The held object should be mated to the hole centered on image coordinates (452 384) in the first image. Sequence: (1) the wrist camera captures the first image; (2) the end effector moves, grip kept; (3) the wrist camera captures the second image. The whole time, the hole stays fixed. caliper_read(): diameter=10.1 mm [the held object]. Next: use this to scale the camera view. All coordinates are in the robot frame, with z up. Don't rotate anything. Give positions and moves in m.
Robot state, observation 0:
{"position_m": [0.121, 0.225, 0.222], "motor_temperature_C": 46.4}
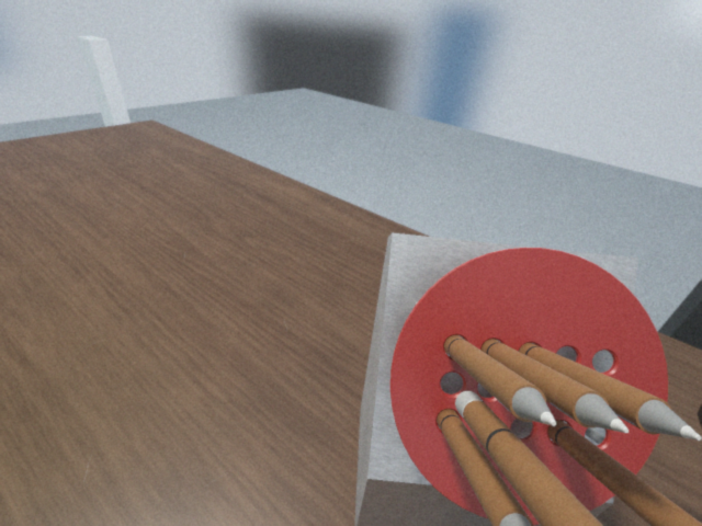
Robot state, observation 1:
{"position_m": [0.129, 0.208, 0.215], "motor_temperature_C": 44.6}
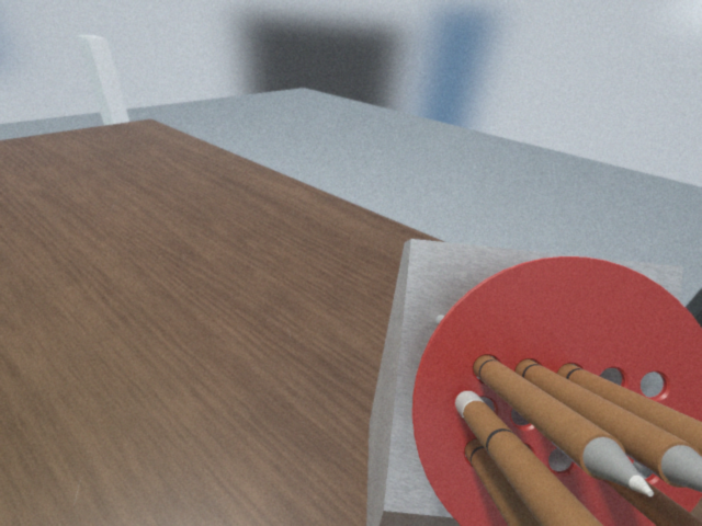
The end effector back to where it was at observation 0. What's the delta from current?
[-0.008, 0.017, 0.007]
